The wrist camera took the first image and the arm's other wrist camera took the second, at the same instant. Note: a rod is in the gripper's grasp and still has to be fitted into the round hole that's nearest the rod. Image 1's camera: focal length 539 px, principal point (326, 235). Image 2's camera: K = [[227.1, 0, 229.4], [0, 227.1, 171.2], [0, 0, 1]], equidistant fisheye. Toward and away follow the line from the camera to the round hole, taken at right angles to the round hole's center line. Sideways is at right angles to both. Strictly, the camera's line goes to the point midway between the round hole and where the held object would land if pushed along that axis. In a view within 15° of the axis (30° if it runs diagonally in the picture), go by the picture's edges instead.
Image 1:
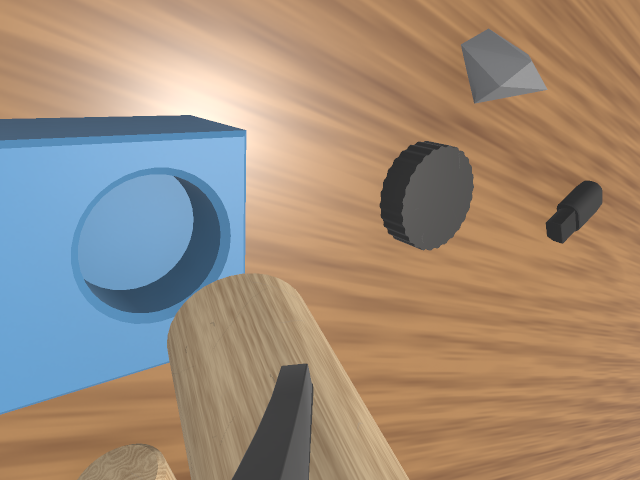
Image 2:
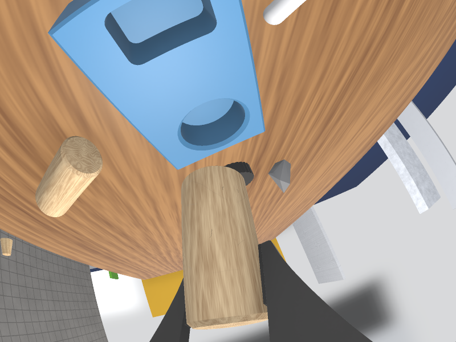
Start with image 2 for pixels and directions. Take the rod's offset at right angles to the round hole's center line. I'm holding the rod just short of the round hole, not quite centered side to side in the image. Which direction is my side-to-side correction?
Rightward.
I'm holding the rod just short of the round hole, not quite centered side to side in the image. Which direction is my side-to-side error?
Leftward.
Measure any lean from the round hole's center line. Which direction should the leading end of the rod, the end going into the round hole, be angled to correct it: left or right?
left
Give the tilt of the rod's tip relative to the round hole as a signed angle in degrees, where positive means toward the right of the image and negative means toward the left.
+10°
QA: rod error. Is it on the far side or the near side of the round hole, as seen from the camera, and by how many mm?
Far side, 8.4 mm
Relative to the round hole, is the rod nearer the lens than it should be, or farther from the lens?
Farther
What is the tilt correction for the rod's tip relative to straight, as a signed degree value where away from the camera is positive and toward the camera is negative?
-16°
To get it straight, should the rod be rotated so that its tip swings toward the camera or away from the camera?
Toward the camera
